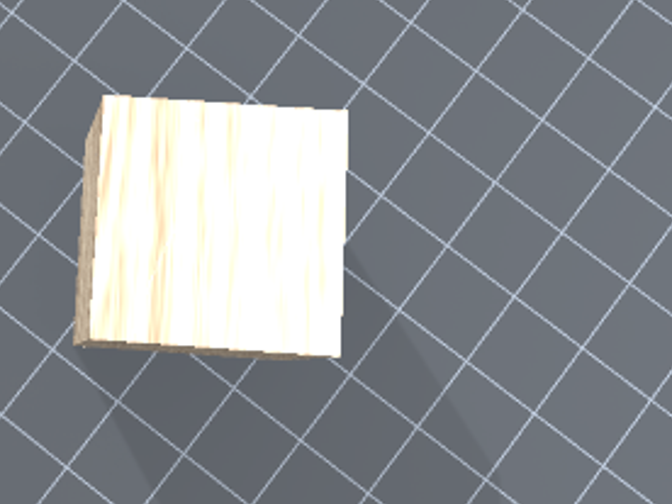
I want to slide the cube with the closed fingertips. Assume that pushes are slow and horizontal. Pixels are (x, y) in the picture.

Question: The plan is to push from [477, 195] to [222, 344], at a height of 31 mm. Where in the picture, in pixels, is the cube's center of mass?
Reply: [199, 237]

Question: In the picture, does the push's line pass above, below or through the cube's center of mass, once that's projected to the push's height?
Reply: Below it

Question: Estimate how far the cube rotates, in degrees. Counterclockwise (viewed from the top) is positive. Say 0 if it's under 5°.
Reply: -45
